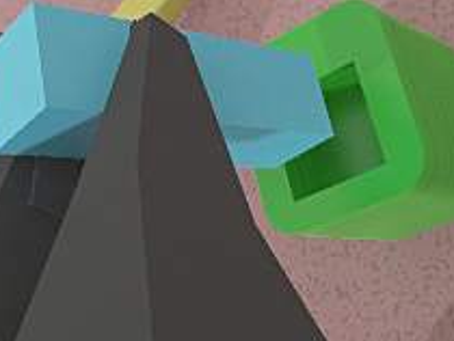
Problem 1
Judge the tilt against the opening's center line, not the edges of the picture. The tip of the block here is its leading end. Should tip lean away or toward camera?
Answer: away
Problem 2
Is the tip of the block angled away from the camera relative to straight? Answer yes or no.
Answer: no
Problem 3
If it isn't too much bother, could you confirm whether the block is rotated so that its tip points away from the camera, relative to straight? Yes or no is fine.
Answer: No
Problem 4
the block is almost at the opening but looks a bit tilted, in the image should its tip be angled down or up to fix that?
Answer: its tip should be angled down.
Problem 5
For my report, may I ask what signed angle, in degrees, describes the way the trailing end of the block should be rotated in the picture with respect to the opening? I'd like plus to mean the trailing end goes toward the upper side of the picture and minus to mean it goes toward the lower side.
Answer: +6°
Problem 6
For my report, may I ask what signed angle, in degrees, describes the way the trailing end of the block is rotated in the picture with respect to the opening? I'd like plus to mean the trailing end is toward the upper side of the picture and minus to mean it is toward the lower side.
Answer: -6°
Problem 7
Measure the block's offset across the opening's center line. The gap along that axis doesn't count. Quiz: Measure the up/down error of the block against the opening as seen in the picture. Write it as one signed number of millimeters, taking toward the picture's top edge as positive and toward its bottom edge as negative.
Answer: +2.1 mm
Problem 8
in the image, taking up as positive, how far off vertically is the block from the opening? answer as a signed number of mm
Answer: +2.1 mm
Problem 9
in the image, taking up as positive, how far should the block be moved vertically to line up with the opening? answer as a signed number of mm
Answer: -2.1 mm
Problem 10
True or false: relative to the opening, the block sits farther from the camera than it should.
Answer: True
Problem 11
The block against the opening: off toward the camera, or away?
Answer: away
